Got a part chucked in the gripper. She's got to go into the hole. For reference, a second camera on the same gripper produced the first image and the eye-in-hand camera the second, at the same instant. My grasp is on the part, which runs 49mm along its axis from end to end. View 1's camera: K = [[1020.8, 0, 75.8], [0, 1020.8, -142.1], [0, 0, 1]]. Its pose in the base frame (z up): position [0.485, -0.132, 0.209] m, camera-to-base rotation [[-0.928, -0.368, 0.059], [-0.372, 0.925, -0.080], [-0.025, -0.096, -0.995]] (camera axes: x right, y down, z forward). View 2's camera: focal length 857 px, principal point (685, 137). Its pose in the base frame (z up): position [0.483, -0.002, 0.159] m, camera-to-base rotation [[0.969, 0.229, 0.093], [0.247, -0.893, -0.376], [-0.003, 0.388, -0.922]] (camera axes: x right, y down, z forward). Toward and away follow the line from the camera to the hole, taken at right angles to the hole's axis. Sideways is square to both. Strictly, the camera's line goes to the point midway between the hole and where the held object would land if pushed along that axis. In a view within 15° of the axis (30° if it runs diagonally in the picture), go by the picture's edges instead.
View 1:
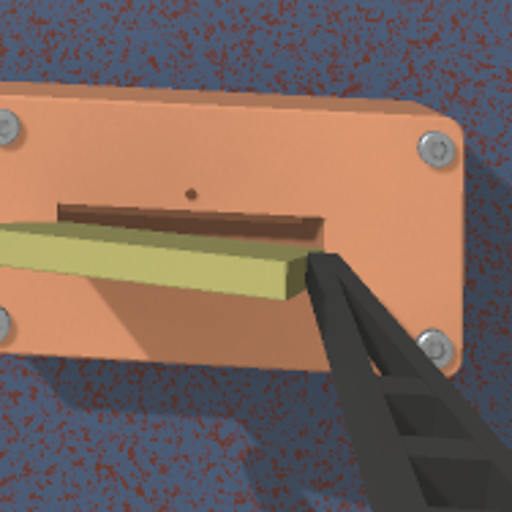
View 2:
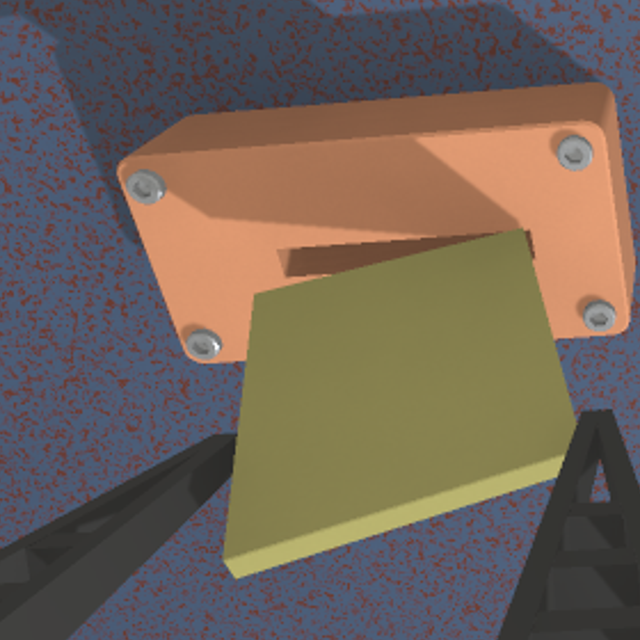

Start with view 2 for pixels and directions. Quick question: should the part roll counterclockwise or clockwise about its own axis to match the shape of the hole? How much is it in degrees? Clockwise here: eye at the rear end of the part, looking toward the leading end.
0 degrees
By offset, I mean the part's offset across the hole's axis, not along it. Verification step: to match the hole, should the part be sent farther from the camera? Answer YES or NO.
YES
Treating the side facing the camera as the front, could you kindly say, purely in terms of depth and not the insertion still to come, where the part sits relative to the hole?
In front of it
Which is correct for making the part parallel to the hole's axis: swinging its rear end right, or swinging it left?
left
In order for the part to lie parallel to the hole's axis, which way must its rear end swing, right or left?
left
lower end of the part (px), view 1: (188, 248)
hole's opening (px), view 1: (189, 228)
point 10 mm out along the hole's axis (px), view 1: (195, 243)
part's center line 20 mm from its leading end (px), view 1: (159, 252)
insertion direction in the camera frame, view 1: [0.03, 0.10, 1.00]
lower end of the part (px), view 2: (396, 267)
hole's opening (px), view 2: (406, 254)
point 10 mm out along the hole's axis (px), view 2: (388, 283)
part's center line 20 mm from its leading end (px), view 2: (402, 349)
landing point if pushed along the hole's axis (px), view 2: (409, 246)
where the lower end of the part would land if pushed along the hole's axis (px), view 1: (184, 236)
